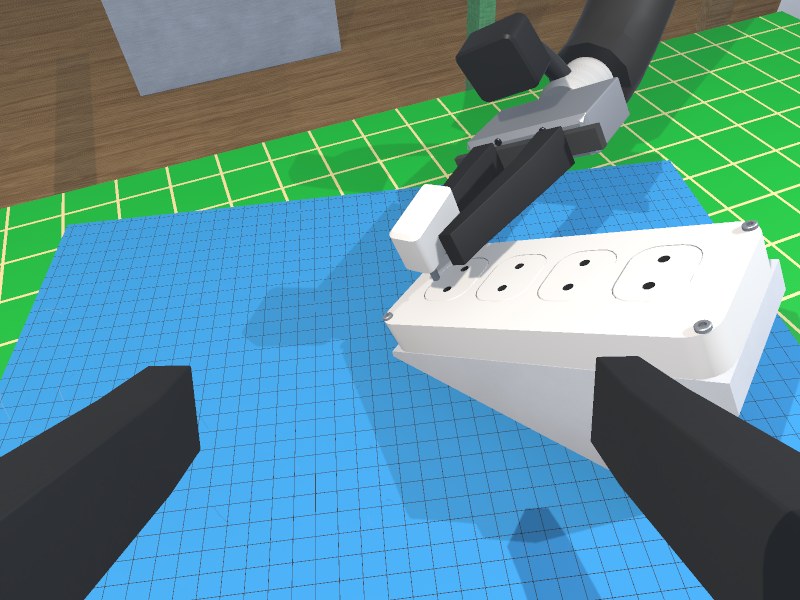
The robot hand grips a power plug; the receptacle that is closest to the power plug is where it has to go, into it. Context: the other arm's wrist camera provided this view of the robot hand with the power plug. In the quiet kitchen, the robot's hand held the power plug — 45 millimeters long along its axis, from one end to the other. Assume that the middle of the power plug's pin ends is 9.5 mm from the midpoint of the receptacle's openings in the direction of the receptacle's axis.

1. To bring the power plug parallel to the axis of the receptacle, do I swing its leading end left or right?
Right
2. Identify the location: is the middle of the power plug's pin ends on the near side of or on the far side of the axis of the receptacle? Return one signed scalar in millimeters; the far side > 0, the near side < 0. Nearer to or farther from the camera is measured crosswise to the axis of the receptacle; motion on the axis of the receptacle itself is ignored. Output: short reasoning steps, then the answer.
Leading end at [444, 266], receptacle at [456, 278]
Gap along the axis ≈ 9.5 mm
Pushed straight in, it lands at [451, 279]
Its miss has a component of 1.5 px to the far side
Scale that way ≈ 0.77 px/mm
Offset = 1.5 / 0.77 = 1.9 mm
Answer: 1.9
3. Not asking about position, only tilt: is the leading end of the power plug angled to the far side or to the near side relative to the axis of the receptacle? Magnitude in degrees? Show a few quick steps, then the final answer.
If it were straight, the power plug would be seen about 66° from end-on
It's seen about 46° from end-on
Its back end leans 66 - 46 = 20° to the near side, so its leading end points to the far side
Answer: 20° to the far side
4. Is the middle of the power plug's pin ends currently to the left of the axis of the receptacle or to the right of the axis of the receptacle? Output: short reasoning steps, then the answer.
Leading end at [444, 266], receptacle at [456, 278]
Gap along the axis ≈ 9.5 mm
Pushed straight in, it lands at [451, 279]
Its miss has a component of 4.3 px left
Scale that way ≈ 1.76 px/mm
Offset = 4.3 / 1.76 = 2.4 mm
Answer: Left
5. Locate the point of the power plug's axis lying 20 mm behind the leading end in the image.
[433, 242]
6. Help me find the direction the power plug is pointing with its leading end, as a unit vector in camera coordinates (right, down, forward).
[0.34, 0.61, 0.72]
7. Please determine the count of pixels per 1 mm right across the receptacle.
1.8
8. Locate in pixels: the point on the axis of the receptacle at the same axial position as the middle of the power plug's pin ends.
[449, 265]
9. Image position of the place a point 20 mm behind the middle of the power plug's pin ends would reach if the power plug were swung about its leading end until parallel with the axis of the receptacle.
[429, 237]
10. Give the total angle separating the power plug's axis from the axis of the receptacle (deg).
20
